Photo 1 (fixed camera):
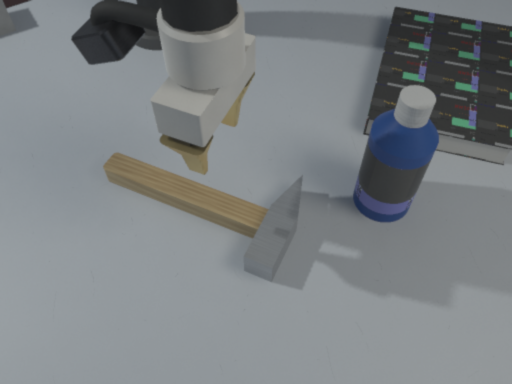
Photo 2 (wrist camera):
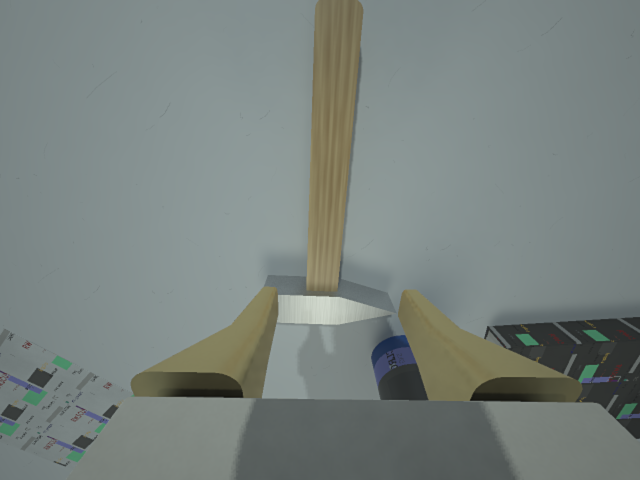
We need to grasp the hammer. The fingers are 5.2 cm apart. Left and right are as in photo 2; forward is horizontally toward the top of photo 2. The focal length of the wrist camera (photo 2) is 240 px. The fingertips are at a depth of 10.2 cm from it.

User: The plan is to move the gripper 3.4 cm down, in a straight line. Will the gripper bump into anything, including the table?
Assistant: No.

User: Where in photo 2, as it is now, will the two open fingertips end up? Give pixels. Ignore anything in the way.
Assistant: [287, 262] and [381, 264]

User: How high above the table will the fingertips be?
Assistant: 6.5 cm
